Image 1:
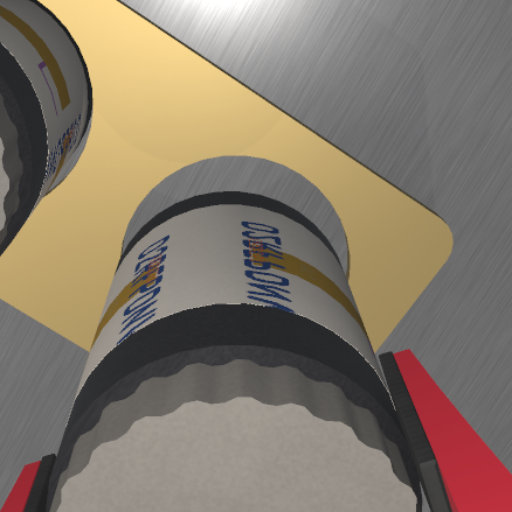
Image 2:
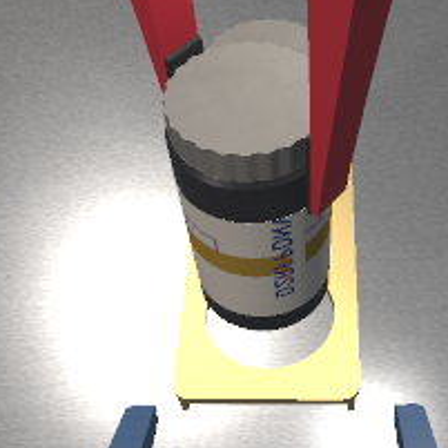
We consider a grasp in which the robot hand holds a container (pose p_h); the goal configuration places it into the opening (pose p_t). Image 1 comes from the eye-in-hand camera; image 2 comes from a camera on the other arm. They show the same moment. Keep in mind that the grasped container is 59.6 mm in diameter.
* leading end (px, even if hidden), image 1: x=229, y=302
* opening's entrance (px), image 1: x=235, y=267
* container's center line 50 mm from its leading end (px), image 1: x=231, y=394
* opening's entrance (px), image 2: x=270, y=311
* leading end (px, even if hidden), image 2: x=265, y=278
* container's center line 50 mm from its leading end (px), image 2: x=258, y=207
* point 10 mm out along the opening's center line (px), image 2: x=269, y=300
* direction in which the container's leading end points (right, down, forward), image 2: [0.00, 0.54, 0.84]
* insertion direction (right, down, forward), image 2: [0.00, 0.54, 0.84]
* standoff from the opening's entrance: 27 mm
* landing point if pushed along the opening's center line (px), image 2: x=268, y=309
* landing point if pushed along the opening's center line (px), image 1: x=228, y=267

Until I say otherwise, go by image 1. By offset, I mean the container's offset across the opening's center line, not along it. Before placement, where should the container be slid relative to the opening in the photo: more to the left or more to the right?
It should be slid more to the right.

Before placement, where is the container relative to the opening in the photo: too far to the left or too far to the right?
It's too far to the left.

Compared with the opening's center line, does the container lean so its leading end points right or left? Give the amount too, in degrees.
0°

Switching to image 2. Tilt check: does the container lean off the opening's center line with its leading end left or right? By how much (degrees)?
0°
